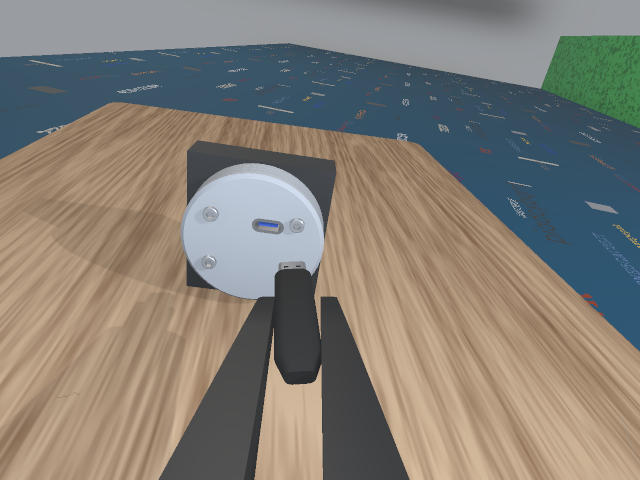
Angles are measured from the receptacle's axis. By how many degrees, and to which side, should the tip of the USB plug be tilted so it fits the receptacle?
5° to the right
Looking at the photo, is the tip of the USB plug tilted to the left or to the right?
To the left.
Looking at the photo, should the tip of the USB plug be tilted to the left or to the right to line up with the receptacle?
To the right.
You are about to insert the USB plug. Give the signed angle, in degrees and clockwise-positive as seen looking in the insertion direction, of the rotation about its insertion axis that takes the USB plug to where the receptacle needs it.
+9°
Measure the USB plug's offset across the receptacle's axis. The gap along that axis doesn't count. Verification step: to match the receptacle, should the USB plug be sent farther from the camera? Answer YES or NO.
NO
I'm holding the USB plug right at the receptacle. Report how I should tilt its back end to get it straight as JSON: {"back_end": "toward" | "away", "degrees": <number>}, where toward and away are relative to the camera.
{"back_end": "away", "degrees": 3}
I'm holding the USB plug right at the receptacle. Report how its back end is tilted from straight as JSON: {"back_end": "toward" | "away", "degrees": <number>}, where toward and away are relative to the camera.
{"back_end": "toward", "degrees": 3}
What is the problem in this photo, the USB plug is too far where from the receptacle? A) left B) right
B
